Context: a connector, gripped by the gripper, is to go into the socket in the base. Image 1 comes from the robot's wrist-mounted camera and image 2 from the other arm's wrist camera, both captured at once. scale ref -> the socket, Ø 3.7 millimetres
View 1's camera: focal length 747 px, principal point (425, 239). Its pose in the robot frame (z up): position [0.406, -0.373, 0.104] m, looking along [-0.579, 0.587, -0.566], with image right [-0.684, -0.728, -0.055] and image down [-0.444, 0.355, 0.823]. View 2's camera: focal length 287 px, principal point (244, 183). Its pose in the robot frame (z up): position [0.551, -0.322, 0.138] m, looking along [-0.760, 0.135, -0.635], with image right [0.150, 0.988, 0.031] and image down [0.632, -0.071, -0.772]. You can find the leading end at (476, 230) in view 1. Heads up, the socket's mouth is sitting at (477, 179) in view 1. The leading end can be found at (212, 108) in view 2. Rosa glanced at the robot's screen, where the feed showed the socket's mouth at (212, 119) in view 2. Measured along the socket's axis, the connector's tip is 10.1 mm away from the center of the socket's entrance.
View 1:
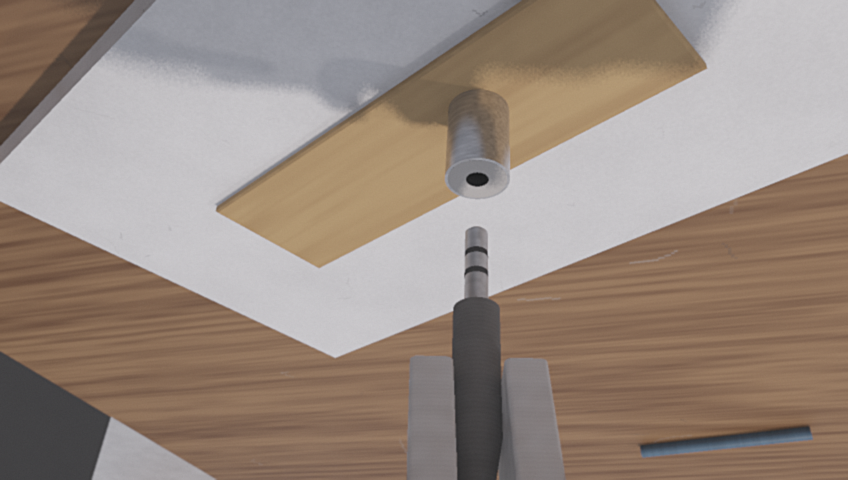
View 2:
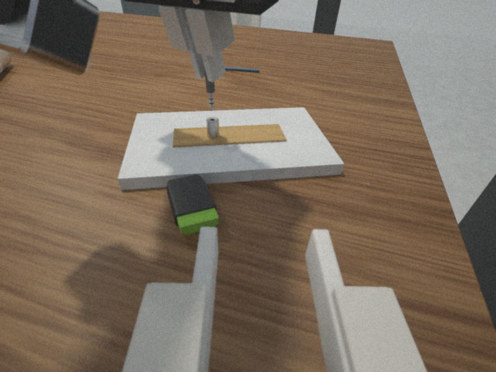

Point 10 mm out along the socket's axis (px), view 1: (476, 230)
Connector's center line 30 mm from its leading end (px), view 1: (476, 415)
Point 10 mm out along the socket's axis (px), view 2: (212, 108)
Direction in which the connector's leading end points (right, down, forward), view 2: [0.00, 0.76, 0.65]
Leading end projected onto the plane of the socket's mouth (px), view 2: (212, 119)
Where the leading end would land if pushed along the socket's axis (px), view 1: (477, 179)
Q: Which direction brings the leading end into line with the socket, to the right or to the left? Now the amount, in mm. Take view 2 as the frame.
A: 0 mm
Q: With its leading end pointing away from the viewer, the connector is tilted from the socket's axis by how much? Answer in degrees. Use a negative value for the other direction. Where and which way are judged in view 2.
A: 1.1
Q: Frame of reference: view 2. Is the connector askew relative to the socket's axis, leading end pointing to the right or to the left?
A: Right
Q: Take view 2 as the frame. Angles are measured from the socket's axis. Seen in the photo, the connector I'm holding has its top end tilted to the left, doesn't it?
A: Yes
